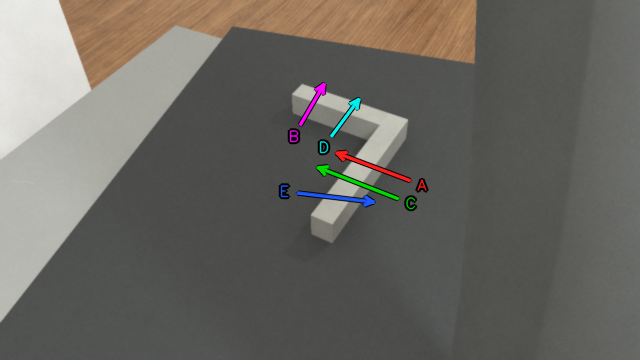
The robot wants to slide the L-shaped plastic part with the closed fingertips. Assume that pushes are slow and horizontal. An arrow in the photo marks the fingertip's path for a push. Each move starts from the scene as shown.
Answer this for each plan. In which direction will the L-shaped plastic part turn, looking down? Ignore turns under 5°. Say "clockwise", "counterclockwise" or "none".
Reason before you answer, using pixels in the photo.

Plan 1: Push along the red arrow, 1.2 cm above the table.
Center of mass: (352, 147)
Path: (409, 180) to (337, 153)
Looking along the push, its line passes 1.4 cm left of the center of mass.
Pushing on the left turns it clockwise.
Answer: clockwise

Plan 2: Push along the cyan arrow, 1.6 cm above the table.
Center of mass: (352, 147)
Path: (331, 135) to (358, 99)
Looking along the push, its line passes 2.4 cm left of the center of mass.
Pushing on the left turns it clockwise.
Answer: clockwise
